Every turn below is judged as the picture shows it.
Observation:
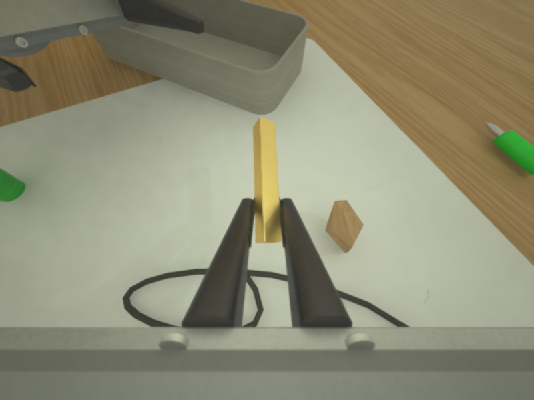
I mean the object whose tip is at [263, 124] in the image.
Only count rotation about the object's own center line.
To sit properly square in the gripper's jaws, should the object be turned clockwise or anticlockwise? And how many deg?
Anticlockwise, 28°
